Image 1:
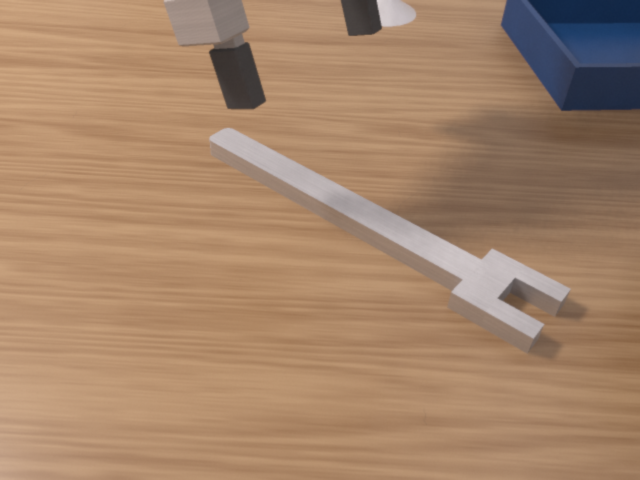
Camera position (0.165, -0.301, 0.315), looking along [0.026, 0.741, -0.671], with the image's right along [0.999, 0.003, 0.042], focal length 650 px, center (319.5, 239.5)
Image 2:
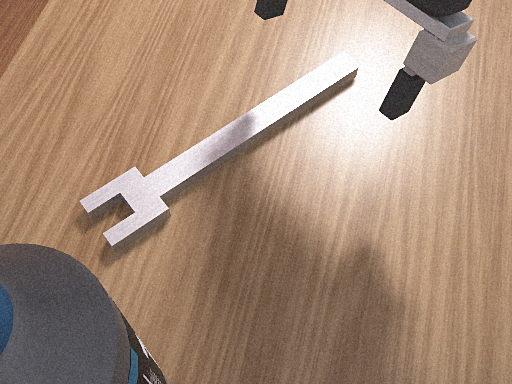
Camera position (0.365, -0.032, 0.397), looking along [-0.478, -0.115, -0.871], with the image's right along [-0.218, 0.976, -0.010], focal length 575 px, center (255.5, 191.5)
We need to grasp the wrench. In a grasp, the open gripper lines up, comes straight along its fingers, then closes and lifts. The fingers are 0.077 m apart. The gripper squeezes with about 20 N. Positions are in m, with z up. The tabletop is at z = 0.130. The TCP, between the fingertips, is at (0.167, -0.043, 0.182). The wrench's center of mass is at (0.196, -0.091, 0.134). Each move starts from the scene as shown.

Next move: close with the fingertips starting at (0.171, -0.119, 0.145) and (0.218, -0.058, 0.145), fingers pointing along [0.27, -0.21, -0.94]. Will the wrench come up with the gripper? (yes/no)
no

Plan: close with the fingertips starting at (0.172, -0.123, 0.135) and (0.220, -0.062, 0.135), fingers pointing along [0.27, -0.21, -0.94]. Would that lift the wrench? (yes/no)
yes

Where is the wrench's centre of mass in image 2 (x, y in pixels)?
(223, 145)

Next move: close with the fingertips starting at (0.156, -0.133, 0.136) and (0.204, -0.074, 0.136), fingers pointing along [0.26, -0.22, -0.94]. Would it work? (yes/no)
yes

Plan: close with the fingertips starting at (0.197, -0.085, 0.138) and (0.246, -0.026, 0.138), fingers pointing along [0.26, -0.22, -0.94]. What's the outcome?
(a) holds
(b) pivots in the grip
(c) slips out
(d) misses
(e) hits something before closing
e

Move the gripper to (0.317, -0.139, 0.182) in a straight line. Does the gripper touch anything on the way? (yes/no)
yes

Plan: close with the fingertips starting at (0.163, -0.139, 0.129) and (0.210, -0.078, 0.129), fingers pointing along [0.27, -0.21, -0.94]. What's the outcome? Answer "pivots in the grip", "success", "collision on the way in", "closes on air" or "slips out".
collision on the way in

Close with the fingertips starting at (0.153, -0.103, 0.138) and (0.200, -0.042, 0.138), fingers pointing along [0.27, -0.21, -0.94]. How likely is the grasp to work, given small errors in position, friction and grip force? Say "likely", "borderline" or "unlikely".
borderline

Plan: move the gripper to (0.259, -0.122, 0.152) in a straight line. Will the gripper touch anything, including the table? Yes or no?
No

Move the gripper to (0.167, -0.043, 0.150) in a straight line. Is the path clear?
Yes.
